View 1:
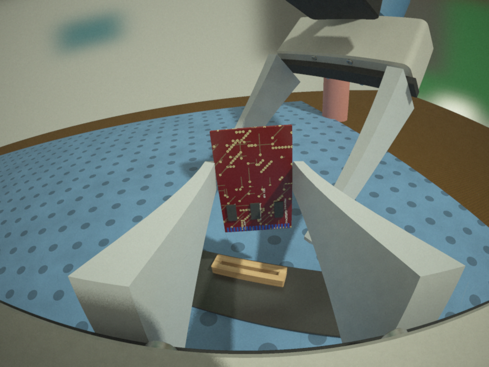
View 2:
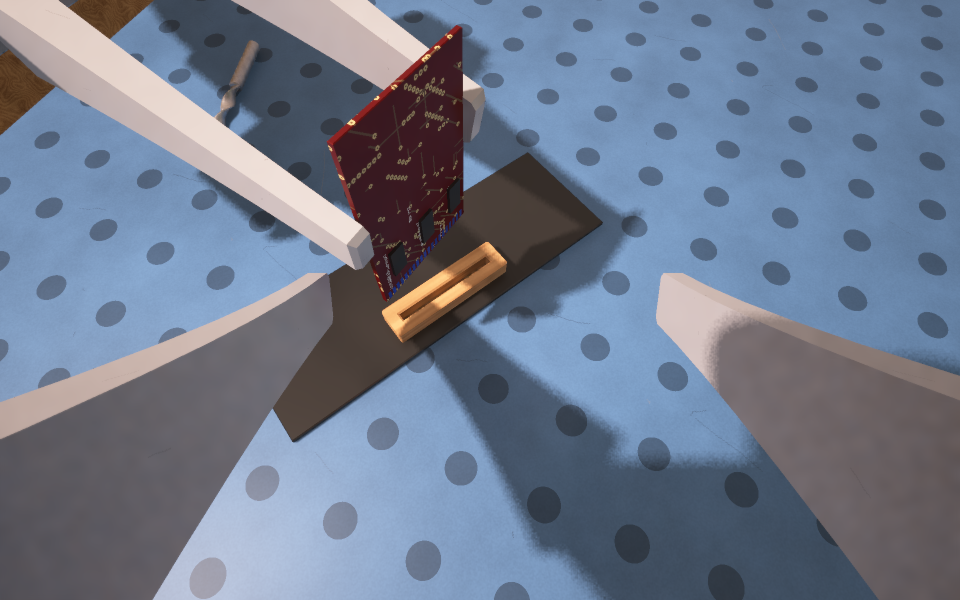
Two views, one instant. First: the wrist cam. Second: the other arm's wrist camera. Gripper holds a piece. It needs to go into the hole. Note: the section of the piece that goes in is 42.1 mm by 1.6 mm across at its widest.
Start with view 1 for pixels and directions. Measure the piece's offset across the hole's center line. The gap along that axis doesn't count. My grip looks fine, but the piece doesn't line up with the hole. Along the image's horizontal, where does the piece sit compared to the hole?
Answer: To the right of it.
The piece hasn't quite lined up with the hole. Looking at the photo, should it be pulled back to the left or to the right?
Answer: It should be pulled back to the left.
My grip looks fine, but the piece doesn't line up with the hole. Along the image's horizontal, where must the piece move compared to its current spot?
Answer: To the left of it.
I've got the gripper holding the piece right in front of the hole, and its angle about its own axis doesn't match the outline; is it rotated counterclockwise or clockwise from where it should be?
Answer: It's rotated 18° counterclockwise from where it should be.
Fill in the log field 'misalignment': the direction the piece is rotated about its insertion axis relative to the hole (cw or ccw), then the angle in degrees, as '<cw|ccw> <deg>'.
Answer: ccw 18
